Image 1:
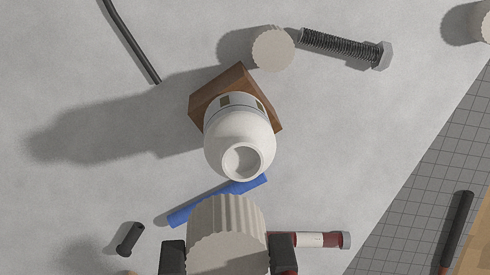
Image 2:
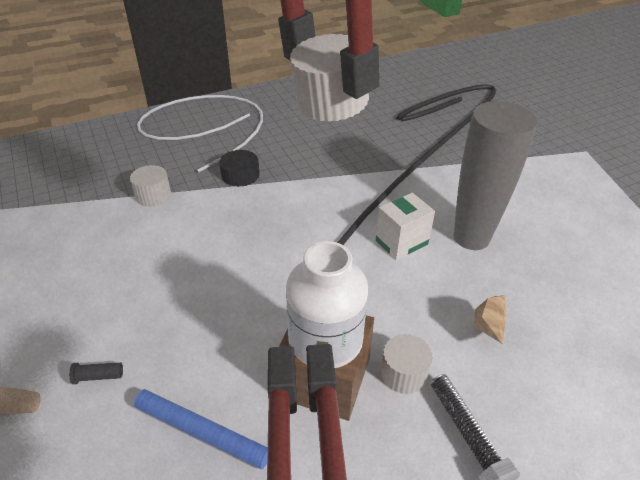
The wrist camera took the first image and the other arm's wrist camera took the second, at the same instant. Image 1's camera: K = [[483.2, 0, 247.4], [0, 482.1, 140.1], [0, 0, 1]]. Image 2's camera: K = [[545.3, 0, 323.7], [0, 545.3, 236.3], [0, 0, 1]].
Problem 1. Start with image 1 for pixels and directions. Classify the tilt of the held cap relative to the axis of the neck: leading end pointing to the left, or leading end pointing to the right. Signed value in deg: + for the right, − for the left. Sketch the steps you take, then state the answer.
Leading end at [225, 224]
20 mm back along its center line: [227, 261]
If it were straight, that would be at [228, 255]
The difference has a component of 1.3 px to the left
At about 2.89 px/mm, that's 1.3 / 2.89 = 0.4 mm
Its back end leans asin(0.4 / 20) = 1° that way, so its leading end points to the right
So: 1
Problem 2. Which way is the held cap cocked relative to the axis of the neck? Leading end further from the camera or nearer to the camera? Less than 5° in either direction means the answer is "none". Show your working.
Leading end at [225, 224]
20 mm back along its center line: [227, 261]
If it were straight, that would be at [228, 255]
The difference has a component of 6.1 px further from the camera
At about 2.39 px/mm, that's 6.1 / 2.39 = 2.6 mm
Its back end leans asin(2.6 / 20) = 7° that way, so its leading end points nearer to the camera
So: Nearer
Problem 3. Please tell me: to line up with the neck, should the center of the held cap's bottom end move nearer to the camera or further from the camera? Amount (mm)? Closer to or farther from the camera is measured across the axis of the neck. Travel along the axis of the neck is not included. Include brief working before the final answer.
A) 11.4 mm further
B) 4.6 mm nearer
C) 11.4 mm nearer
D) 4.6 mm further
Image 1: leading end at [225, 224], neck at [242, 162]
Image 2: leading end at [332, 99], neck at [327, 257]
Let g be the gap along the axis, d the offset away from image 1's camera, and s the offset to the right in image 1
s ≈ -11.0 mm
In image 1 it looks 22.3 mm out along the axis: 0.43 g + 0.9 d + 0.04 s = 22.3
In image 2 it looks 65.1 mm out along the axis: 0.7 g - 0.5 d - 0.51 s = 65.1
Solving: g = 76.8 mm, d = -11.4 mm
So: A
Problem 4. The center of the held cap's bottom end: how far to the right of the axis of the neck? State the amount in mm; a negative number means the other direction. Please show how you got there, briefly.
Leading end at [225, 224], neck at [242, 162]
Gap along the axis ≈ 77.0 mm
Pushed straight on, it lands at [220, 146]
Its miss has a component of 20.5 px to the left
Scale that way ≈ 1.87 px/mm
Offset = 20.5 / 1.87 = 11.0 mm
So: -11.0
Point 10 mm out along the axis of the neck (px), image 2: [328, 242]
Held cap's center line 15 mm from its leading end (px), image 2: [329, 67]
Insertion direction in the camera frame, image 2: [-0.01, 0.73, 0.69]
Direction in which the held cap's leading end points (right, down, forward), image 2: [0.09, 0.67, 0.73]
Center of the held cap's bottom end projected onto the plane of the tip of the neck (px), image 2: [329, 235]
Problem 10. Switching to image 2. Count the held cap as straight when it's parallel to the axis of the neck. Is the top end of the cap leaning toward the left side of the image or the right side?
Left side
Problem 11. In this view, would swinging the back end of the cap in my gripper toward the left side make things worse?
Yes
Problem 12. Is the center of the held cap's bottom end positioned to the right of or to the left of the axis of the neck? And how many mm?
0.2 mm right
